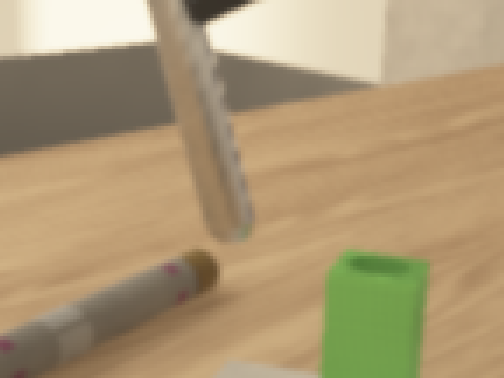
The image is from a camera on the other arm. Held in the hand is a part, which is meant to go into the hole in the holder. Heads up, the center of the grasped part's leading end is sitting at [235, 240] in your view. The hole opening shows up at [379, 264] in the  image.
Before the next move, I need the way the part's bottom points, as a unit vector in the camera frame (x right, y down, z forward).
[0.21, 0.94, 0.29]
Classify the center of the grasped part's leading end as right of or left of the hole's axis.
left
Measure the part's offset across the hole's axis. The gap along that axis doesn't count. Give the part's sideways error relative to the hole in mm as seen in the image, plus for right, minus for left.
-34 mm
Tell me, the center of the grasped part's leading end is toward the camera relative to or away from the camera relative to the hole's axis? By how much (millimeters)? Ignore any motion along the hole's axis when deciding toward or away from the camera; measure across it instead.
Unclear from this view: somewhere between 1 mm away and 12 mm away. A closer look or another angle would help.
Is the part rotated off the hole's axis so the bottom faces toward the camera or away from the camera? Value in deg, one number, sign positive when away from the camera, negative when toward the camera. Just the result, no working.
-5
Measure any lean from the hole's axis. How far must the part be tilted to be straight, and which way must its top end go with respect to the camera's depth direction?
5 degrees, top end toward the camera
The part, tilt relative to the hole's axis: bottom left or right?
right
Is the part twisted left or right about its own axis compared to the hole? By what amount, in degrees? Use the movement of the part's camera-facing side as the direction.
Can't tell exactly from this view: somewhere between 50 degrees left and 20 degrees left. I'd look again from closer, or from another side.
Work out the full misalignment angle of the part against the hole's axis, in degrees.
17 degrees
